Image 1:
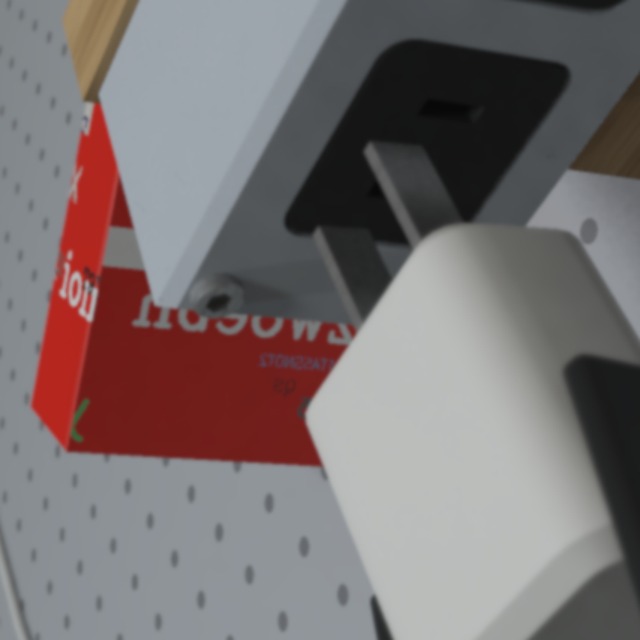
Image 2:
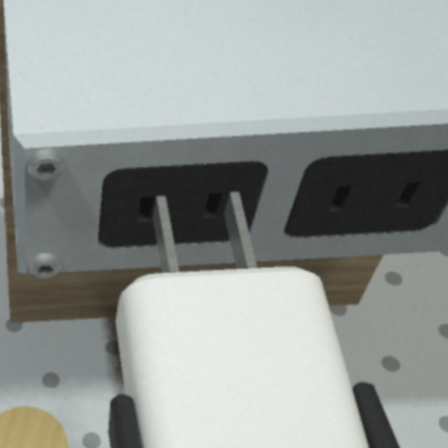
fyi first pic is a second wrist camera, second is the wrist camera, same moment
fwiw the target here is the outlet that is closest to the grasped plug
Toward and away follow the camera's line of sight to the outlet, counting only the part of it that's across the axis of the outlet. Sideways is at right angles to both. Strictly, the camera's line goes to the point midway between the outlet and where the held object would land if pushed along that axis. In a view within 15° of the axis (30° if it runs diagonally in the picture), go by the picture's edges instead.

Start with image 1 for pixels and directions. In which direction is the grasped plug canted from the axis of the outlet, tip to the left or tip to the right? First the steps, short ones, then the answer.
Tip at (364,189)
50 mm back along its center line: (572,606)
If it were straight, that would be at (540,606)
The difference has a component of 28.8 px to the right
At about 12.04 px/mm, that's 28.8 / 12.04 = 2.4 mm
Its rear end leans asin(2.4 / 50) = 3° that way, so its tip points to the left
Answer: Left

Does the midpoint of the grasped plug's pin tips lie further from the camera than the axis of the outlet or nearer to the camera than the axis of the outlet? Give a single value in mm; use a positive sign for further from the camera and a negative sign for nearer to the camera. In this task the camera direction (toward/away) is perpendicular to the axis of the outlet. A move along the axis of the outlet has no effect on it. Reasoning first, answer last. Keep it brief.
Image 1: tip at (364,189), outlet at (423,152)
Image 2: tip at (194,203), outlet at (179,207)
Let g be the gap along the axis, d the offset away from image 1's camera, and s the offset to the right in image 1
s ≈ -7.3 mm
In image 1 it looks 0.9 mm out along the axis: 0.76 g + 0.65 d + 0.02 s = 0.9
In image 2 it looks 2.8 mm across the axis (right is positive): -0.87 d + 0.48 s = 2.8
Solving: g = 7.6 mm, d = -7.2 mm
Answer: -7.2

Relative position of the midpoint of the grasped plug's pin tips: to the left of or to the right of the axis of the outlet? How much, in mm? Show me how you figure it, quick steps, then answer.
Tip at (364,189), outlet at (423,152)
Gap along the axis ≈ 7.6 mm
Pushed straight in, it lands at (344,140)
Its miss has a component of 67.4 px to the left
Scale that way ≈ 9.18 px/mm
Offset = 67.4 / 9.18 = 7.3 mm
Answer: Left, 7.3 mm

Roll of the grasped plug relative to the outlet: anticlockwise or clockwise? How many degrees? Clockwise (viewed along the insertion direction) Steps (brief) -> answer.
Across its tip, its midline runs from (339,187) to (389,190)
Matched to the outlet, that would run from (339,187) to (389,190)
So it's rolled about 0°
Answer: 0°
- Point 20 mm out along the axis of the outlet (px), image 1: (486,285)
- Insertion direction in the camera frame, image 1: [-0.16, -0.71, 0.68]
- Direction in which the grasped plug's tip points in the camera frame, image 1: [-0.22, -0.72, 0.66]
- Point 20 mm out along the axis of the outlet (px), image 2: (197,294)
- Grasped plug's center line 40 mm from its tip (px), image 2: (238,416)
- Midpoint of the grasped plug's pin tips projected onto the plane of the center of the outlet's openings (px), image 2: (187,171)
